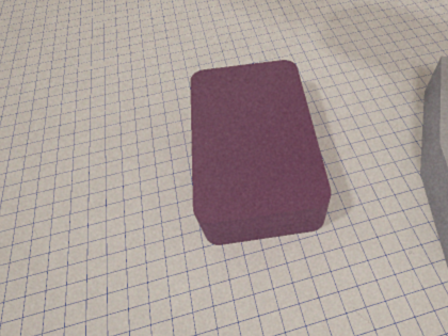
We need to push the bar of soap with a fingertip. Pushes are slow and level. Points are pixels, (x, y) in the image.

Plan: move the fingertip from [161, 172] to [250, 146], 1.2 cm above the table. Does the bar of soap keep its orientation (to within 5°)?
Yes.
